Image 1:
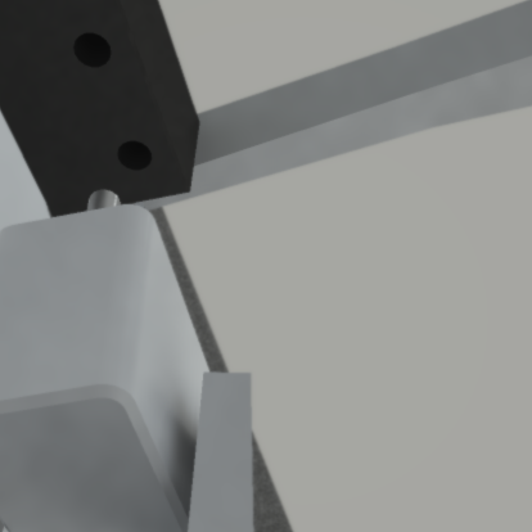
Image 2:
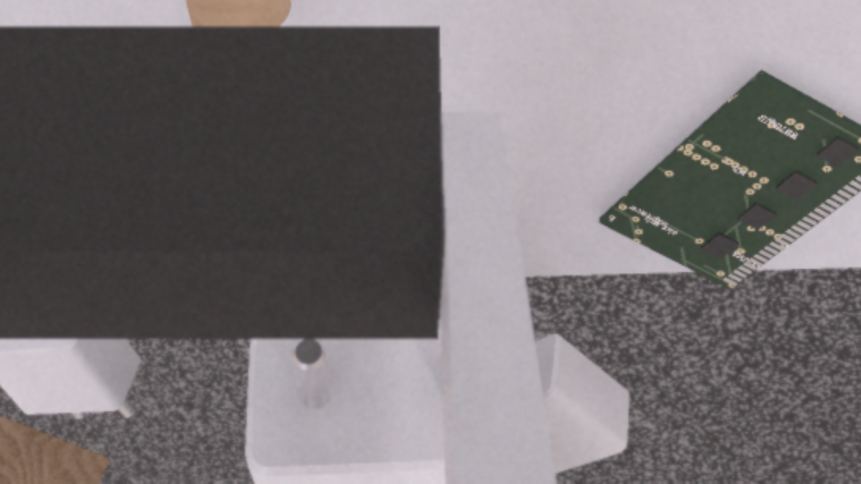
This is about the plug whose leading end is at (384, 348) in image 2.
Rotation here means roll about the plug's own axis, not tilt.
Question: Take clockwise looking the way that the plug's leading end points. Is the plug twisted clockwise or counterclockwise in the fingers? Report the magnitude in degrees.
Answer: counterclockwise, 12°
